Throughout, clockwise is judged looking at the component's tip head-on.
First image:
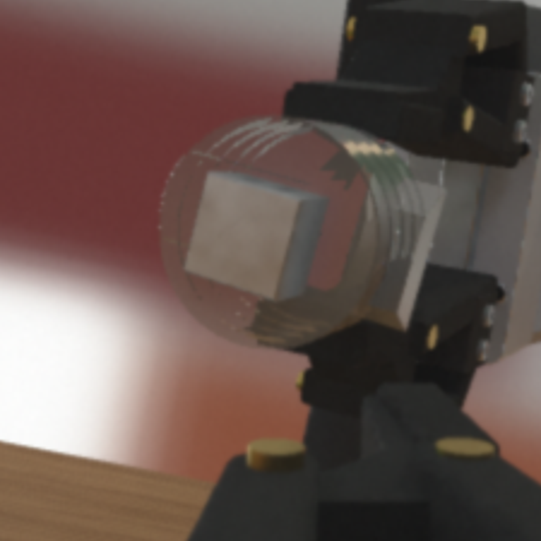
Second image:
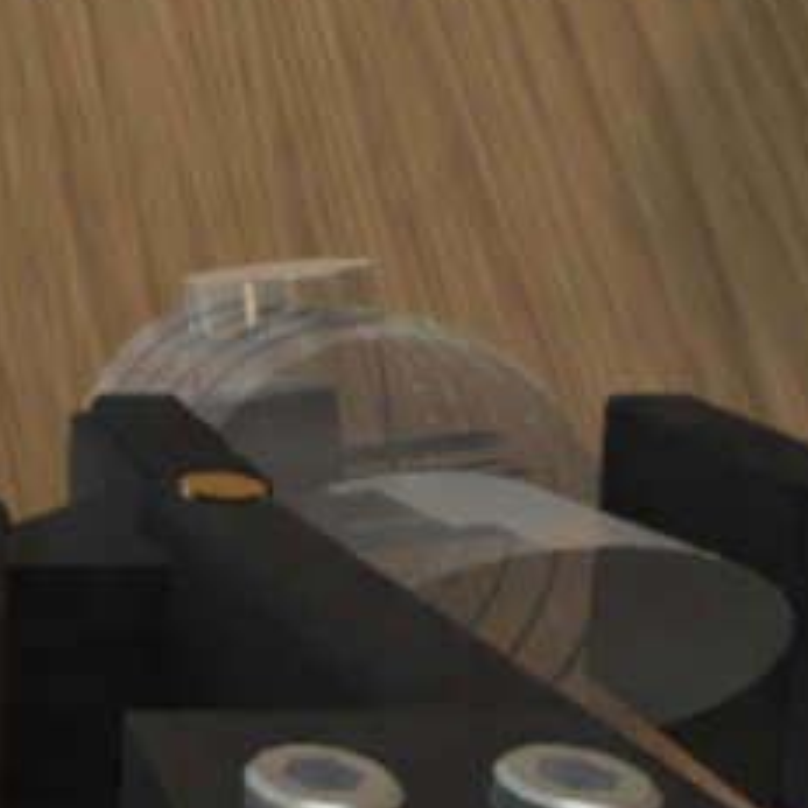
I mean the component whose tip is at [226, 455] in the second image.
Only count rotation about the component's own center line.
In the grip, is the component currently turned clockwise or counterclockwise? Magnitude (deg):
7.1° clockwise
